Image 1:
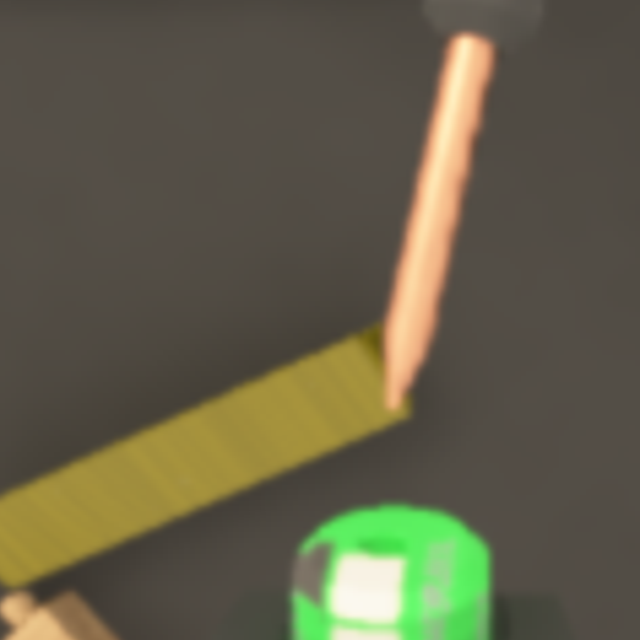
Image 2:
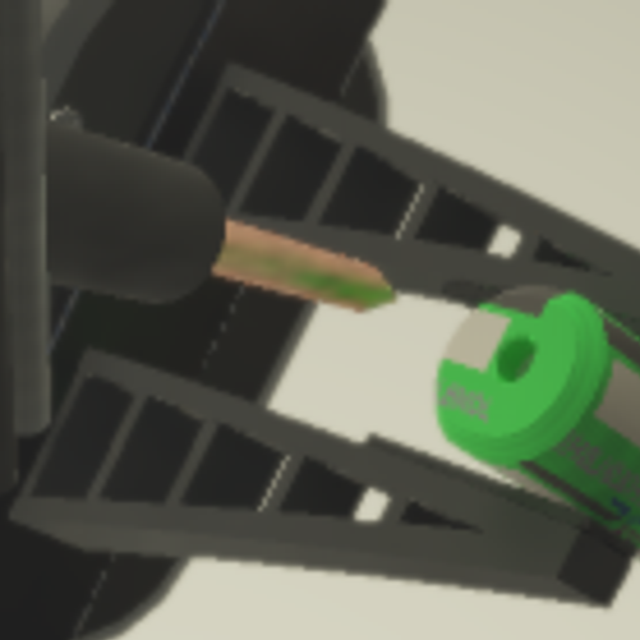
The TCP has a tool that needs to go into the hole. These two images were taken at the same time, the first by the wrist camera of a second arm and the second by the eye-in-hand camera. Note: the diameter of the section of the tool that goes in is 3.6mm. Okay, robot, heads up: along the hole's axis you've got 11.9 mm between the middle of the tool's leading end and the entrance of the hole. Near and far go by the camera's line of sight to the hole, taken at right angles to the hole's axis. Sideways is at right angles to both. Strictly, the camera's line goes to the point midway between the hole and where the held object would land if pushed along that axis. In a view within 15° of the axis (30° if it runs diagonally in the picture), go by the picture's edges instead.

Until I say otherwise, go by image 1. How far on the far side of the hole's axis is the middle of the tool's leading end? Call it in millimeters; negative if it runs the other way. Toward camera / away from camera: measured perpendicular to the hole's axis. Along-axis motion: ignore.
-1
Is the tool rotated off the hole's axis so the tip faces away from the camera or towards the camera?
towards
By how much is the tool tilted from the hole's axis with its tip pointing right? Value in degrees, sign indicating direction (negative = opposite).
-14
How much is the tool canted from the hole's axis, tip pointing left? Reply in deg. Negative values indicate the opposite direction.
14
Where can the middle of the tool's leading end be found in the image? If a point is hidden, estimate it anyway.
(392, 408)
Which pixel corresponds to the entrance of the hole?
(384, 543)
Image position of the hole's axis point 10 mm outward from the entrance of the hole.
(381, 428)
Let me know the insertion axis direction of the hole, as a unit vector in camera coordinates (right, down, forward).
[-0.01, 0.89, 0.46]
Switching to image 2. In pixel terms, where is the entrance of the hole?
(513, 358)
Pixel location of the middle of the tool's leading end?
(395, 298)
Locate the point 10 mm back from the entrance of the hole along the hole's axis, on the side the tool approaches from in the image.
(424, 300)
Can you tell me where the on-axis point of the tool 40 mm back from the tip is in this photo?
(63, 206)
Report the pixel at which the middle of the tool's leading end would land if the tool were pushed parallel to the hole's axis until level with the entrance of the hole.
(503, 367)
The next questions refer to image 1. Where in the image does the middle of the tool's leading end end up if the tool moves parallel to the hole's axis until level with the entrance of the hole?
(395, 547)
